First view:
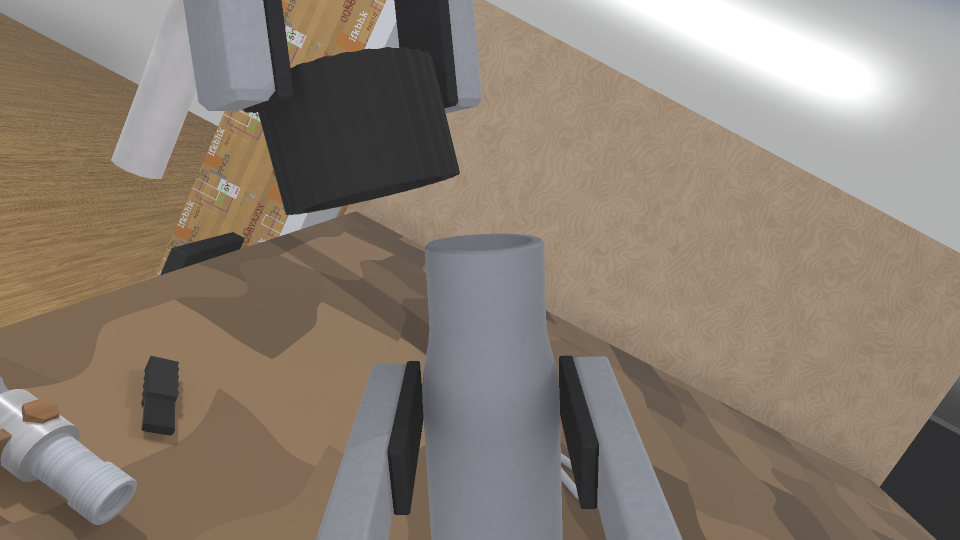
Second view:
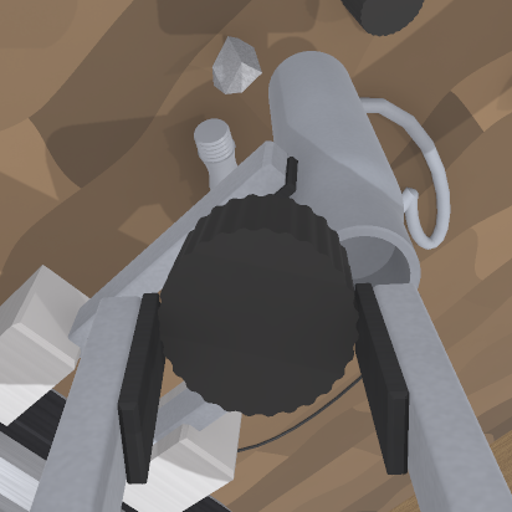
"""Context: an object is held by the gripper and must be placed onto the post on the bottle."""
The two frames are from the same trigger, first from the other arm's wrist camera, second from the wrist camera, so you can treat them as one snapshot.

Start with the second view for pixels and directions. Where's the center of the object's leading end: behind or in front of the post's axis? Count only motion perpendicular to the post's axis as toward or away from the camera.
in front
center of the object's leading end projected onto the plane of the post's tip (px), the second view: (261, 248)
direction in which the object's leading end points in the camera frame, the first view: [0.24, 0.97, 0.09]
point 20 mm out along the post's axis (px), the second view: (385, 363)
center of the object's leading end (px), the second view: (263, 277)
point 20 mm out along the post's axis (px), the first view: (478, 102)

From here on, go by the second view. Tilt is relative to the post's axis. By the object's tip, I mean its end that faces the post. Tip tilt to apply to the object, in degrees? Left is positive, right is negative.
+3°

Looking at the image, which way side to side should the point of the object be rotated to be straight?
Left
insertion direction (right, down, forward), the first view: [0.04, 0.98, 0.19]
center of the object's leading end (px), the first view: (374, 194)

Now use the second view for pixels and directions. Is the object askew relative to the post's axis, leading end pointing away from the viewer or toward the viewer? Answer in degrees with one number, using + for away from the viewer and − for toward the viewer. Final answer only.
12
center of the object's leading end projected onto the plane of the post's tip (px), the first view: (379, 253)
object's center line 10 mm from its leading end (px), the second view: (259, 305)
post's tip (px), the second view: (361, 278)
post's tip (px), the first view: (484, 241)

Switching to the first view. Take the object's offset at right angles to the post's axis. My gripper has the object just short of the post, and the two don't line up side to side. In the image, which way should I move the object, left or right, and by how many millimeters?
Right, 15 mm

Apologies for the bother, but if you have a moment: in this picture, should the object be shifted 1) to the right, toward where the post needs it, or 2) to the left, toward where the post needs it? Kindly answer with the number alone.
1
